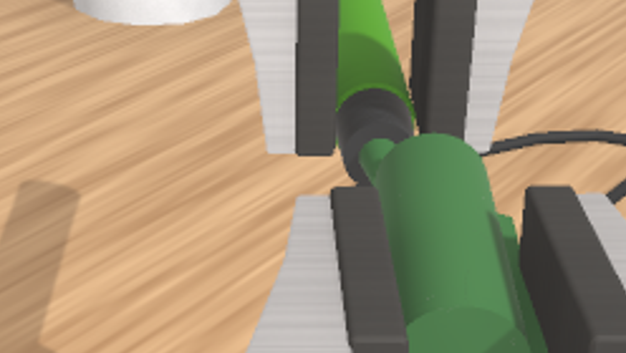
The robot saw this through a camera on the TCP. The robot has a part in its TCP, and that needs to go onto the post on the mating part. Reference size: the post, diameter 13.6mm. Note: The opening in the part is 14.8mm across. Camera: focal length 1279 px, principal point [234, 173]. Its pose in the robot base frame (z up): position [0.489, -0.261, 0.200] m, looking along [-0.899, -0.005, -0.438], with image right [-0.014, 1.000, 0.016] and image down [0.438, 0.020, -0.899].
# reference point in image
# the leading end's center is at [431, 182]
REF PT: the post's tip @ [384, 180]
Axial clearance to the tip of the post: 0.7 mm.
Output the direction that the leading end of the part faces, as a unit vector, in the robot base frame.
[-1.00, 0.05, 0.02]
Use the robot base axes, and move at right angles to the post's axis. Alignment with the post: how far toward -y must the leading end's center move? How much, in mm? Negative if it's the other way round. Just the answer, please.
7.2
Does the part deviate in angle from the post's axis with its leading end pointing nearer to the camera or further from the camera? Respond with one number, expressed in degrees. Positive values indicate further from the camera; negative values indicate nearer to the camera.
-0.7
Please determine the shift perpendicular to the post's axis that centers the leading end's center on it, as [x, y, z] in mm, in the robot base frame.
[0.0, -7.2, -0.1]
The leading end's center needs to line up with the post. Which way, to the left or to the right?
left
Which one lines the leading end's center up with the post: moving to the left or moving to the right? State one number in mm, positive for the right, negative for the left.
-7.0
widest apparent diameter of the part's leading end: 113 px
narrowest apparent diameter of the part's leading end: 98 px
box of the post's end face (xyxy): [372, 169, 397, 192]
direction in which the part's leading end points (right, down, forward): [0.07, -0.45, 0.89]
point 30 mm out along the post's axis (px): [405, 275]
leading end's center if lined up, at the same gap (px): [385, 182]
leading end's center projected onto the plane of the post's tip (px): [430, 181]
